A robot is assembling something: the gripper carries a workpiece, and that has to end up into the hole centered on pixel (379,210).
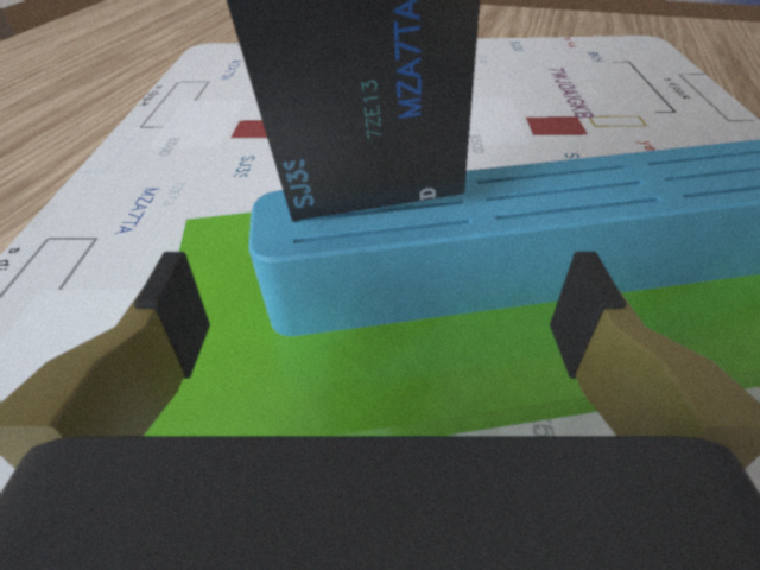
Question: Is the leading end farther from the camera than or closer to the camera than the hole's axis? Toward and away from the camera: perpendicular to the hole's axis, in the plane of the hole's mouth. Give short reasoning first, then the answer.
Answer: Leading end at (378, 207), hole at (379, 210)
Gap along the axis ≈ 5.0 mm
Pushed straight in, it lands at (379, 220)
Its miss has a component of 9.5 px closer to the camera
Scale that way ≈ 1.89 px/mm
Offset = 9.5 / 1.89 = 5.0 mm
Answer: closer

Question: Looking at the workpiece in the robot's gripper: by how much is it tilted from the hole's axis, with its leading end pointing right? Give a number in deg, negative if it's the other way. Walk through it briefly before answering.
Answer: Leading end at (378, 207)
50 mm back along its center line: (361, 38)
If it were straight, that would be at (372, 30)
The difference has a component of 11.1 px left
At about 4.36 px/mm, that's 11.1 / 4.36 = 2.5 mm
Its rear end leans asin(2.5 / 50) = 3° that way, so its leading end points right
Answer: +3

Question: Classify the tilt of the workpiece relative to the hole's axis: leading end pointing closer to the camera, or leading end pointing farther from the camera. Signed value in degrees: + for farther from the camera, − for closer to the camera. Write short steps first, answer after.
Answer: If it were straight, the workpiece would be seen about 54° from end-on
It's seen about 49° from end-on
Its rear end leans 54 - 49 = 5° closer to the camera, so its leading end points farther from the camera
Answer: +5
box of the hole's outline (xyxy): [294, 199, 461, 222]
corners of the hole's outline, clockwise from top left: (294, 218), (459, 199), (461, 203), (295, 222)
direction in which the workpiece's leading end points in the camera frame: [0.08, 0.64, 0.77]
